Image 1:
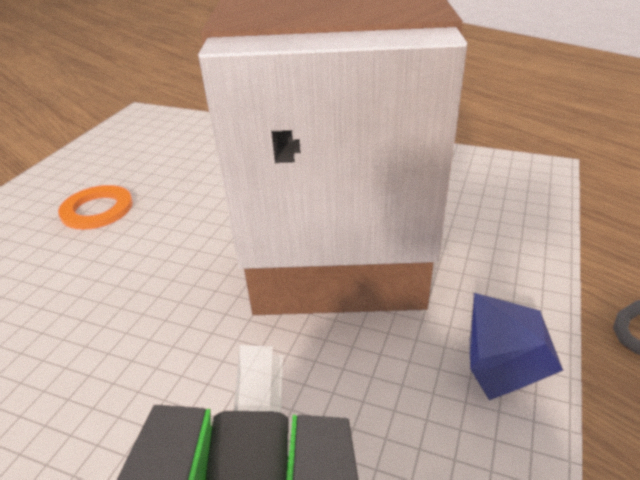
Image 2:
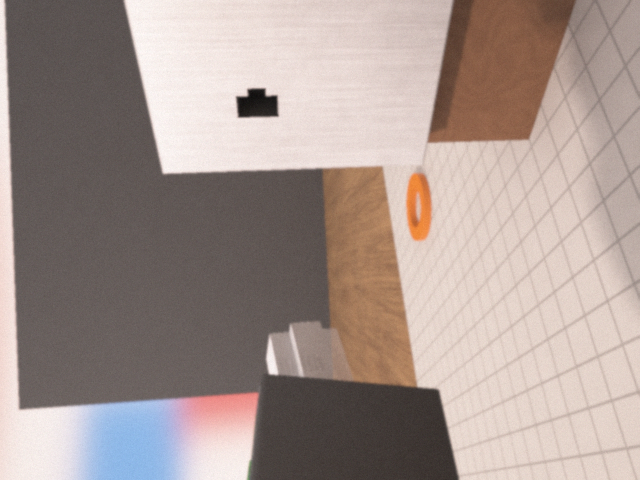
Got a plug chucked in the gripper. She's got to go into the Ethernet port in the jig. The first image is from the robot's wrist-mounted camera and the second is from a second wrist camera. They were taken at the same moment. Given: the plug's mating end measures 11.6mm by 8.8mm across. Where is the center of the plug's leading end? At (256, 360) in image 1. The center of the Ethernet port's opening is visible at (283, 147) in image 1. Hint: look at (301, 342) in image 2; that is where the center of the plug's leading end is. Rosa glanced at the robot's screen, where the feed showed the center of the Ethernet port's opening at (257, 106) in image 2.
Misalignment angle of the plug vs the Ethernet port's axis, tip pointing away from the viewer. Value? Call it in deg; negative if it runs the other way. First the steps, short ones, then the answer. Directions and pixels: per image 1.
If it were straight, the plug would be seen about 51° from end-on
It's seen about 59° from end-on
Its back end leans 59 - 51 = 8° away from the viewer, so its tip points toward the viewer
Answer: -8

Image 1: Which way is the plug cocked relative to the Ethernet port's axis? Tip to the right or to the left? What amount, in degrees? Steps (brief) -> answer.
Tip at (256, 360)
20 mm back along its center line: (249, 455)
If it were straight, that would be at (245, 448)
The difference has a component of 5.1 px to the right
At about 5.52 px/mm, that's 5.1 / 5.52 = 0.9 mm
Its back end leans asin(0.9 / 20) = 3° that way, so its tip points to the left
Answer: Left, 3°

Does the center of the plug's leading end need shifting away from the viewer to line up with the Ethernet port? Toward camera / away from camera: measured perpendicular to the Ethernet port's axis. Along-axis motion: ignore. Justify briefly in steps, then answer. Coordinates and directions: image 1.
Image 1: tip at (256, 360), Ethernet port at (283, 147)
Image 2: tip at (301, 342), Ethernet port at (257, 106)
Let g be the gap along the axis, d the offset away from image 1's camera, and s the offset to the right in image 1
s ≈ -0.2 mm
In image 1 it looks 44.6 mm out along the axis: 0.47 g + 0.88 d = 44.6
In image 2 it looks 7.1 mm across the axis (right is positive): 0.99 d + 0.14 s = 7.1
Solving: g = 81.4 mm, d = 7.2 mm
Answer: No

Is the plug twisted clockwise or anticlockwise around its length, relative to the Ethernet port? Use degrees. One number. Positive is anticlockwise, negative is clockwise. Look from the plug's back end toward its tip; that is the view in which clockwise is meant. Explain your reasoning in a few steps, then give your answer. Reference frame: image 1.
Across its tip, its midline runs from (235, 360) to (277, 361)
Matched to the Ethernet port, that would run from (235, 361) to (277, 359)
So it's rolled about 8° clockwise
Answer: -8
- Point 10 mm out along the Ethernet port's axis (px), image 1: (281, 162)
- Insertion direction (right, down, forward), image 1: [-0.01, -0.62, 0.78]
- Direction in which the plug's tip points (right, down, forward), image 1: [-0.03, -0.73, 0.69]
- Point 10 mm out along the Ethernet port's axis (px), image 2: (257, 124)
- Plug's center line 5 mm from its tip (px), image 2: (307, 366)
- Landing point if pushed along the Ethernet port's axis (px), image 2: (282, 111)
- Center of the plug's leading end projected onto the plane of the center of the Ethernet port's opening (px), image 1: (280, 166)

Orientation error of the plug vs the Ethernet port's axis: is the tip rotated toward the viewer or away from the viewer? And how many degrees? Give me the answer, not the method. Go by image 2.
Away, 1°
